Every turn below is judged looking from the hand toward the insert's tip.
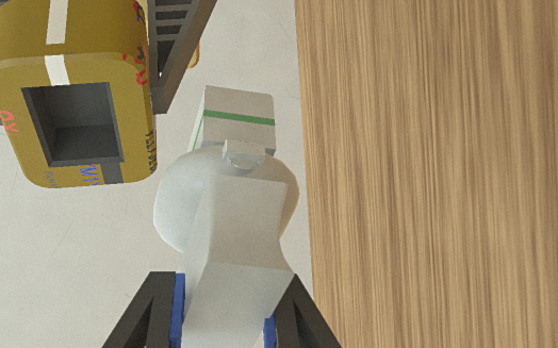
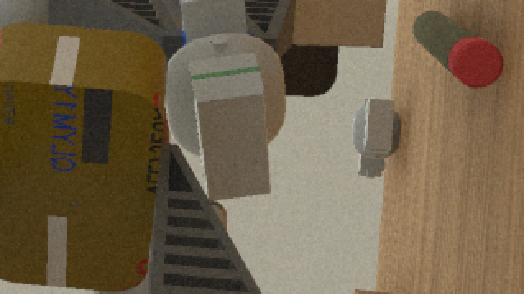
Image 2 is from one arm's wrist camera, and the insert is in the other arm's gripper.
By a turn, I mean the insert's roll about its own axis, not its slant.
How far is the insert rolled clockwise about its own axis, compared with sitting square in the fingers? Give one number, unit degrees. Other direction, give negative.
11.4
